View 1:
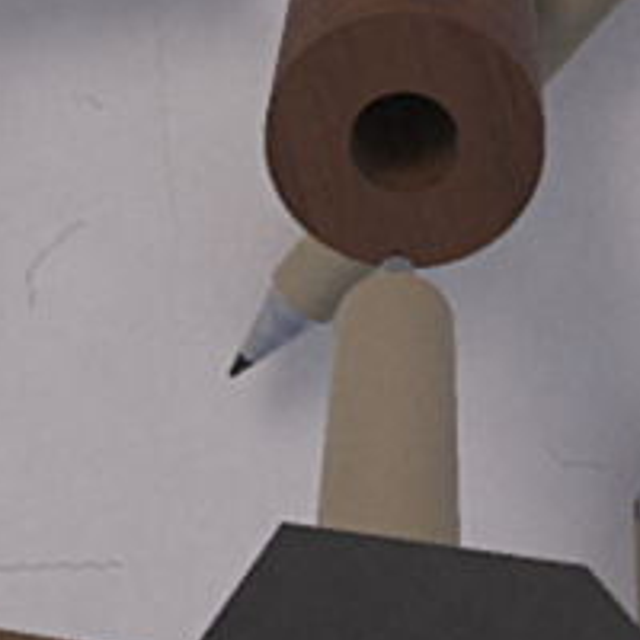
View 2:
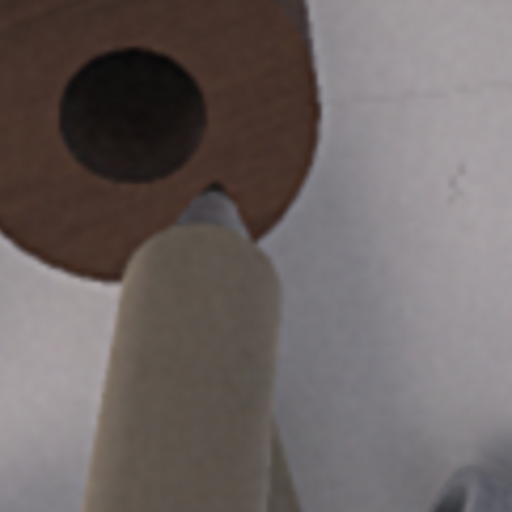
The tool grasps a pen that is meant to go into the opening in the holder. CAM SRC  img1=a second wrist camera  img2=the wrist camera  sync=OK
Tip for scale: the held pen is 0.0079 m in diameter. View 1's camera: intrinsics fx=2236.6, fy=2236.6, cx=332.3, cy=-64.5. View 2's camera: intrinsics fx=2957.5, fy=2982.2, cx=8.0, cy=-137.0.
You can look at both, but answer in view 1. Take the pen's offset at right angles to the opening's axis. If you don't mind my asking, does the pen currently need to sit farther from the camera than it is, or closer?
closer

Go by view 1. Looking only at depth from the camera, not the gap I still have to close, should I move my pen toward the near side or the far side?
Toward the near side.

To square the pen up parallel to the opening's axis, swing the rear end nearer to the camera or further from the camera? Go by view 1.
Further

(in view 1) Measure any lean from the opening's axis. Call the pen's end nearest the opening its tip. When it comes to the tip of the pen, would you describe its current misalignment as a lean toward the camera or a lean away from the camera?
Away

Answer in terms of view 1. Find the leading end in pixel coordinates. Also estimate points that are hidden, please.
x=397, y=255

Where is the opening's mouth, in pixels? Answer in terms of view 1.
x=404, y=143

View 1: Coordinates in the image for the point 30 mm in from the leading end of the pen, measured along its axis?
x=390, y=458

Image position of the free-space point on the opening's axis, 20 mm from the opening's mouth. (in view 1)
x=397, y=270

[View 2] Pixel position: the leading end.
x=216, y=187

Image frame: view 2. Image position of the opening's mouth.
x=132, y=116

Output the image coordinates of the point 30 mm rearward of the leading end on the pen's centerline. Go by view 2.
x=176, y=493

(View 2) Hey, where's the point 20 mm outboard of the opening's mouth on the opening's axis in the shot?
x=131, y=287

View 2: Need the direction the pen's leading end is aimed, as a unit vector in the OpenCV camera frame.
[0.12, -0.34, 0.93]

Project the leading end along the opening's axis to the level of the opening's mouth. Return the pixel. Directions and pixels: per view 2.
x=212, y=112

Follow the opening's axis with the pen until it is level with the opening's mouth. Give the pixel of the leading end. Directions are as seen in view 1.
x=400, y=197
